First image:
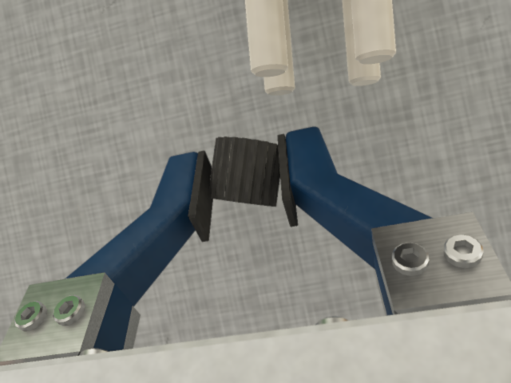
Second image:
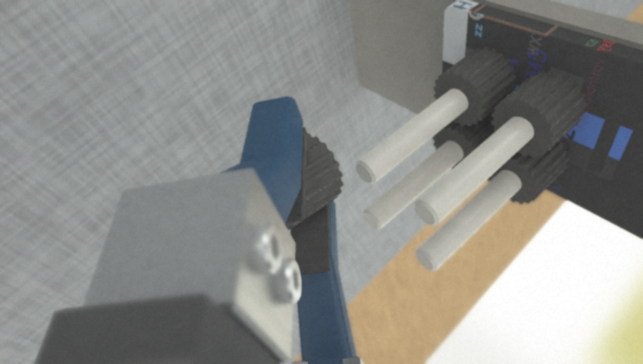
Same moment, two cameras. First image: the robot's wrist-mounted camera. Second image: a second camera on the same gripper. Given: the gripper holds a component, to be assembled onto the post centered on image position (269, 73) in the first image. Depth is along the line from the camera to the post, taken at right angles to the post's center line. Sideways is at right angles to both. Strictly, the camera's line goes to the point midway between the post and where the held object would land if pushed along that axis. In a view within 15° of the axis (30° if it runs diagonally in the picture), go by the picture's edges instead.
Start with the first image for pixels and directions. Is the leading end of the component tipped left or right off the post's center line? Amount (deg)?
Right, 12 degrees

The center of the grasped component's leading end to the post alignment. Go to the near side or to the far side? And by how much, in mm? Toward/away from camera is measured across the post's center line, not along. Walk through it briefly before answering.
The first image: leading end at (249, 143), post at (269, 73)
The second image: leading end at (316, 167), post at (424, 214)
Let g be the gap along the axis, d the offset away from the first image's camera, and s the offset to the right in the first image
s ≈ -5.9 mm
In the first image it looks 17.2 mm out along the axis: 0.97 g + 0.24 d + 0.01 s = 17.2
In the second image it looks -25.9 mm across the axis (down is positive): -0.95 d + 0.32 s = -25.9
Solving: g = 11.5 mm, d = 25.3 mm
So: Near side, 25.3 mm

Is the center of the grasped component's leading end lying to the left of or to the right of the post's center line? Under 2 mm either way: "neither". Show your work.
Leading end at (249, 143), post at (269, 73)
Gap along the axis ≈ 11.5 mm
Pushed straight on, it lands at (246, 99)
Its miss has a component of 25.4 px left
Scale that way ≈ 4.31 px/mm
Offset = 25.4 / 4.31 = 5.9 mm
So: Left

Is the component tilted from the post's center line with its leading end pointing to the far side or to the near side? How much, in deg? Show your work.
If it were straight, the component would be seen about 85° from end-on
It's seen about 83° from end-on
Its rear end leans 85 - 83 = 2° to the near side, so its leading end points to the far side
So: Far side, 2 degrees
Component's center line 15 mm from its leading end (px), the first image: (242, 199)
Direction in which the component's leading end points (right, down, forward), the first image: [0.13, -0.99, 0.03]
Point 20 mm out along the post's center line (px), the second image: (364, 267)
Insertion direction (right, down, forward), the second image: [0.75, -0.57, 0.35]
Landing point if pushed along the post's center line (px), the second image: (350, 142)
